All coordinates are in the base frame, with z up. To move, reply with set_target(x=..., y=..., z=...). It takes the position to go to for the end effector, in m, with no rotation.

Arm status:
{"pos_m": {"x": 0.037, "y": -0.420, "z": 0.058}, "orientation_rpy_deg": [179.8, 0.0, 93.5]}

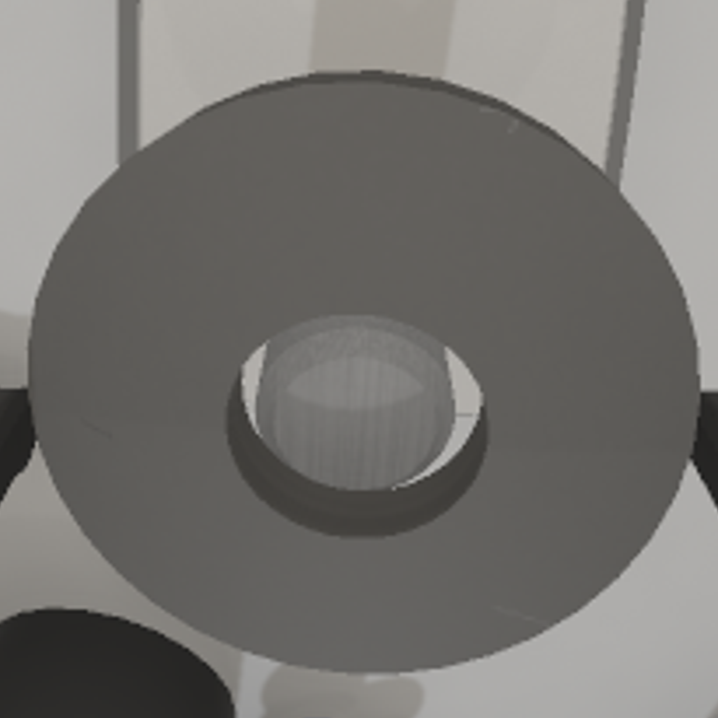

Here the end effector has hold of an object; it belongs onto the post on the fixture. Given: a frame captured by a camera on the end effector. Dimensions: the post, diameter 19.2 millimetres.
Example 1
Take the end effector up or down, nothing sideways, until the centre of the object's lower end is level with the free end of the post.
set_target(x=0.037, y=-0.420, z=0.054)
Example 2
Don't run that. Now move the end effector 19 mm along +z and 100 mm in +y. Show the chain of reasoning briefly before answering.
Now at {"x": 0.037, "y": -0.420, "z": 0.058}
Move by {"x": 0.000, "y": 0.100, "z": 0.019}
x: 0.037 + 0.000 = 0.037
y: -0.420 + 0.100 = -0.320
z: 0.058 + 0.019 = 0.077
Answer: set_target(x=0.037, y=-0.320, z=0.077)
